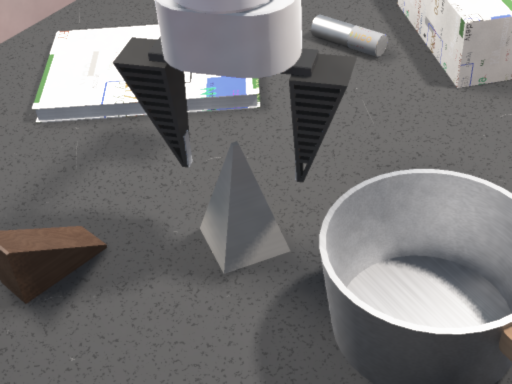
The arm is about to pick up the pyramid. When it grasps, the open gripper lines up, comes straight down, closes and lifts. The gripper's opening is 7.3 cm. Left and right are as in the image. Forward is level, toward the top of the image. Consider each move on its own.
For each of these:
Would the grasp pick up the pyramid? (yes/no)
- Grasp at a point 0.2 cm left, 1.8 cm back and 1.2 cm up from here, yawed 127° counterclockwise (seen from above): yes
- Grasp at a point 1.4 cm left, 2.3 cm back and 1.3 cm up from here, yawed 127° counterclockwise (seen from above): no
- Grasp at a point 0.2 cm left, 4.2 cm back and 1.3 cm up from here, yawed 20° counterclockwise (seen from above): no
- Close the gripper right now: no
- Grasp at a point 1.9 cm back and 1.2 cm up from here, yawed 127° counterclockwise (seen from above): yes
